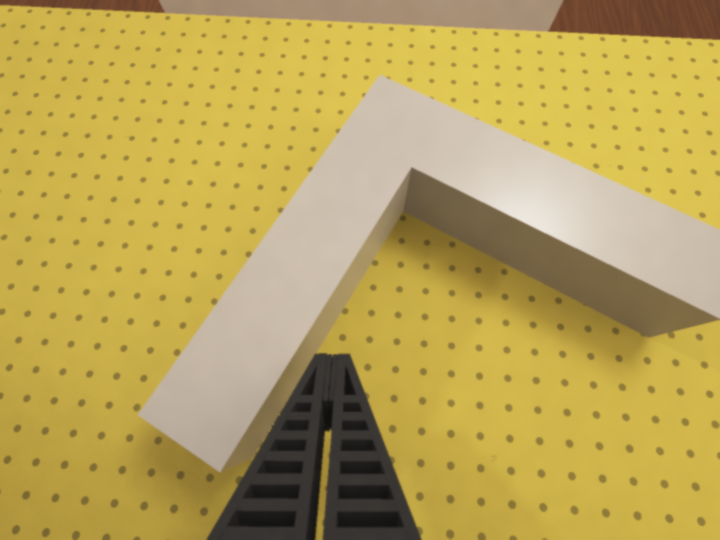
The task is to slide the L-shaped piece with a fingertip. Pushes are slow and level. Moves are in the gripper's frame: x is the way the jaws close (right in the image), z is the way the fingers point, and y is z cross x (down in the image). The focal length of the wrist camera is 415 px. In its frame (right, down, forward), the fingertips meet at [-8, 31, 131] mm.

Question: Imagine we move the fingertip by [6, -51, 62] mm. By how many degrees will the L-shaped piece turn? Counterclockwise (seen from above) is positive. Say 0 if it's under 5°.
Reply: -29
